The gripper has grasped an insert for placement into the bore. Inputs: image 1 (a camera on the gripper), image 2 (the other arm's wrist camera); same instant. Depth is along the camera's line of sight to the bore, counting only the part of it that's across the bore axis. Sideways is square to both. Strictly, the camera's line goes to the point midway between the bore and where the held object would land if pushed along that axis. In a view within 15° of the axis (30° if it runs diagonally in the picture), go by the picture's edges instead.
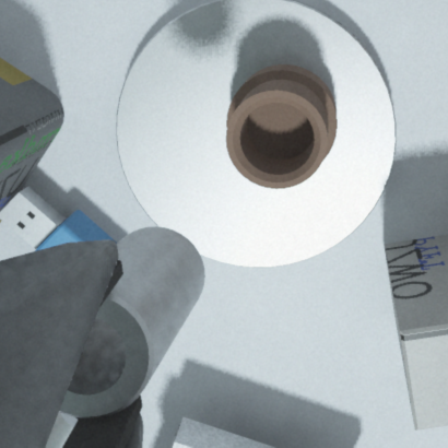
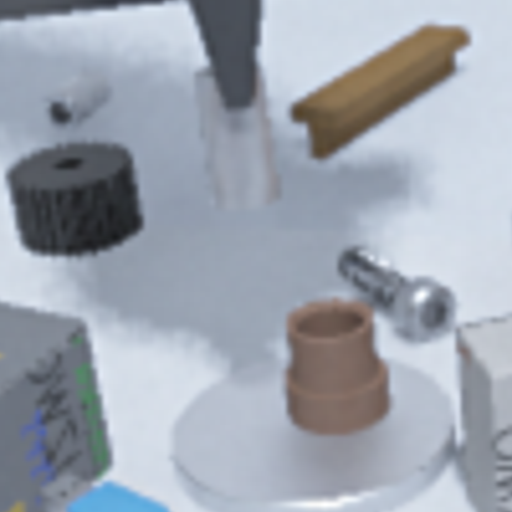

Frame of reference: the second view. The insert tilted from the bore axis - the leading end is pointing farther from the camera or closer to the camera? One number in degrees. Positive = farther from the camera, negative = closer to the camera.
-7

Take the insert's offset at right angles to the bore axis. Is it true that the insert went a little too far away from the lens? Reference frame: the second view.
No

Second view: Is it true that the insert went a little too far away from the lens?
No
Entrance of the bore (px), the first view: (276,140)
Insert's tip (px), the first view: (156,274)
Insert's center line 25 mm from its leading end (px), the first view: (92,347)
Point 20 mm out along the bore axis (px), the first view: (266,169)
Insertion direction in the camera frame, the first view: [-0.01, -0.21, 0.98]
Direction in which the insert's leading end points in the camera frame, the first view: [0.00, -0.09, 1.00]
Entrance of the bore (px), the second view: (329,319)
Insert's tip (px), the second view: (245,199)
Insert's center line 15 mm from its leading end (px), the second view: (235,128)
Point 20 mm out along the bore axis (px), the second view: (321,238)
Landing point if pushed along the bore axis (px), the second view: (265,351)
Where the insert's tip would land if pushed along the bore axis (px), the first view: (202,195)

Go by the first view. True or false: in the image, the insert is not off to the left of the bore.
False
